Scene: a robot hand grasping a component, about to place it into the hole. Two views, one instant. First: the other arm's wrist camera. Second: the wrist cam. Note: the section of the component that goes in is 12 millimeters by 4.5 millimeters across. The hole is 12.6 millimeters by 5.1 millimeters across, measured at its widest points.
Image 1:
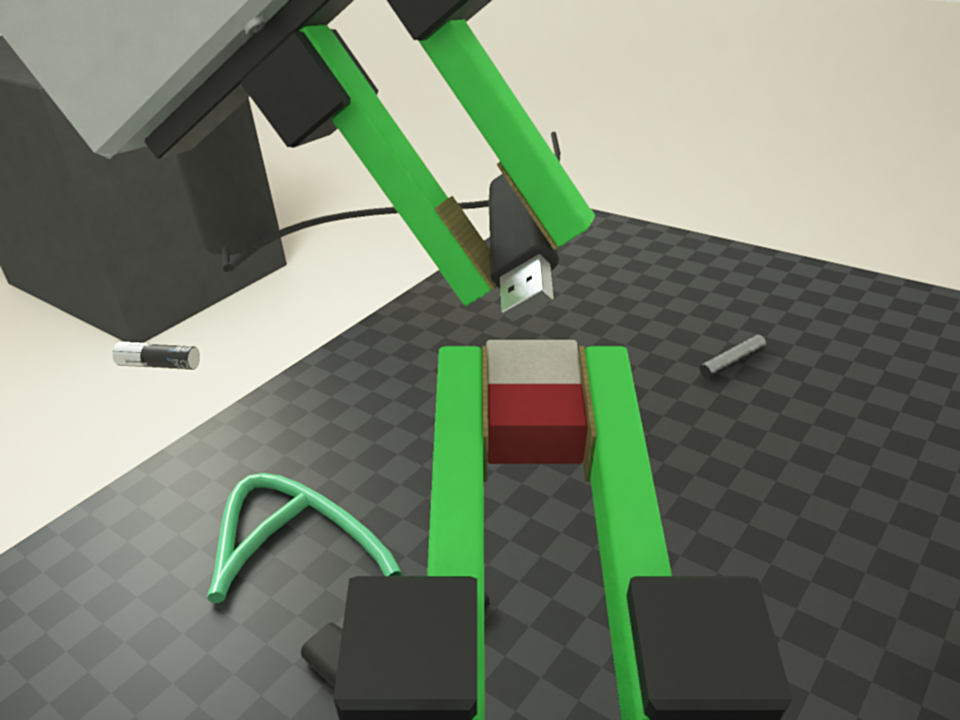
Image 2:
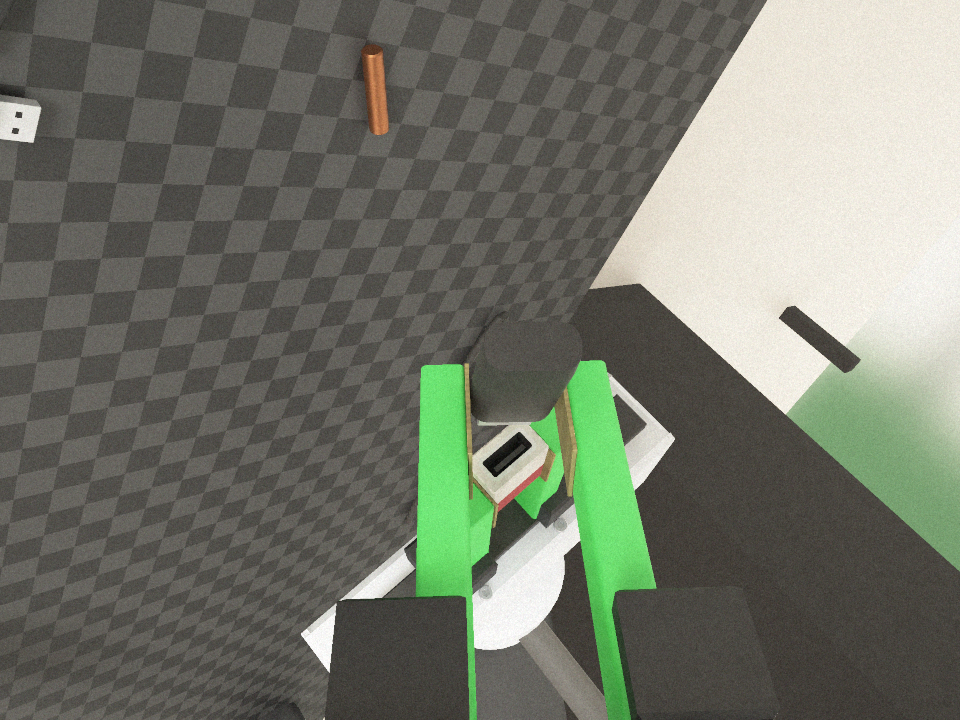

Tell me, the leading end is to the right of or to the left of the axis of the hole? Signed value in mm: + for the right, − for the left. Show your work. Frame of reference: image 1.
Leading end at [527, 306], hole at [530, 358]
Gap along the axis ≈ 20.9 mm
Pushed straight in, it lands at [531, 368]
Its miss has a component of 0.4 px to the right
Scale that way ≈ 4.74 px/mm
Offset = 0.4 / 4.74 = 0.1 mm
So: 0.1
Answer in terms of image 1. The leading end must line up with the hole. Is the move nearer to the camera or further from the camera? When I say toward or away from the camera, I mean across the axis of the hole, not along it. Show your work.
Image 1: leading end at [527, 306], hole at [530, 358]
Image 2: leading end at [503, 415], hole at [507, 454]
Let g be the gap along the axis, d the offset away from image 1's camera, and s the offset to the right in image 1
s ≈ 0.1 mm
In image 1 it looks 12.1 mm out along the axis: 0.69 g - 0.73 d = 12.1
In image 2 it looks 8.4 mm out along the axis: 0.3 g + 0.68 d + 0.67 s = 8.4
Solving: g = 20.8 mm, d = 3.1 mm
So: Nearer
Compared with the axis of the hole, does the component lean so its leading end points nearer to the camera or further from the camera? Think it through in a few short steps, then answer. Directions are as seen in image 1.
Leading end at [527, 306]
30 mm back along its center line: [521, 221]
If it were straight, that would be at [522, 232]
The difference has a component of 11.2 px nearer to the camera
At about 3.26 px/mm, that's 11.2 / 3.26 = 3.4 mm
Its tail end leans asin(3.4 / 30) = 7° that way, so its leading end points further from the camera
So: Further
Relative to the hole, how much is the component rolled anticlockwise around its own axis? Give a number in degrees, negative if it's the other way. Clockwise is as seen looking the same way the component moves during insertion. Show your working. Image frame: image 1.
Across its leading end, its midline runs from [506, 317] to [548, 294]
Matched to the hole, that would run from [501, 306] to [553, 306]
So it's rolled about 39° clockwise
So: -39
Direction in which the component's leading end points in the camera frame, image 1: [0.01, 0.76, -0.65]
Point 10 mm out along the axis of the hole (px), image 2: [509, 441]
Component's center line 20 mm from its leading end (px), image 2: [514, 390]
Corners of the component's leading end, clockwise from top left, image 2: [476, 406], [529, 405], [530, 425], [477, 425]
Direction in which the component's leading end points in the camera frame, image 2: [-0.08, 0.32, 0.94]
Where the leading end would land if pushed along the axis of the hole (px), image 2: [500, 444]
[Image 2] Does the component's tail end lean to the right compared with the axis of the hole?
Yes
